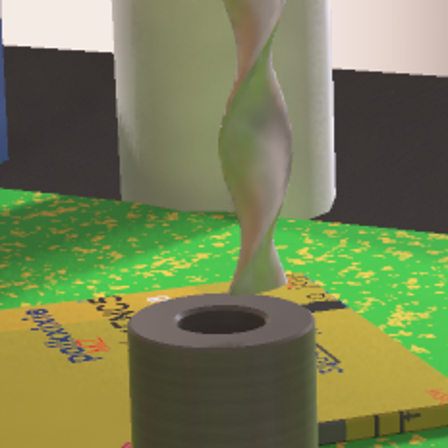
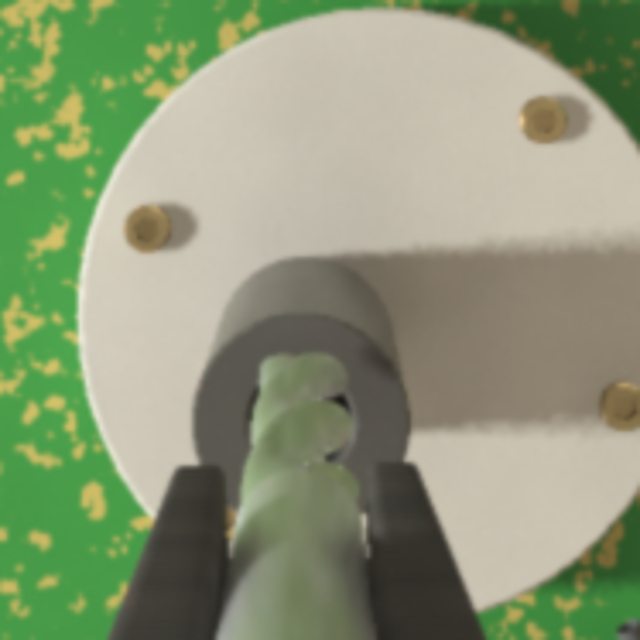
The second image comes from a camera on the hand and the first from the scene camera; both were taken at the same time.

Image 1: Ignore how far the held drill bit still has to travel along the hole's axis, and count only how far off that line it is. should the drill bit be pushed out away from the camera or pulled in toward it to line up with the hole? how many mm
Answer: pushed out away from the camera, 4 mm
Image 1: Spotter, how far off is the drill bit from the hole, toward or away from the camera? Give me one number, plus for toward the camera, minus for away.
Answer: +4 mm
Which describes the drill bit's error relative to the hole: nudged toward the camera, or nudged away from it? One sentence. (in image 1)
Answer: It's nudged toward the camera.
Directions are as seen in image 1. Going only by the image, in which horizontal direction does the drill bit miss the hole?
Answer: Rightward
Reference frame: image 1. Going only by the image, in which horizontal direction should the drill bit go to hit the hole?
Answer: Leftward
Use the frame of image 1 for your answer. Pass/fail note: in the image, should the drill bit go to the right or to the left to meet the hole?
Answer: To the left
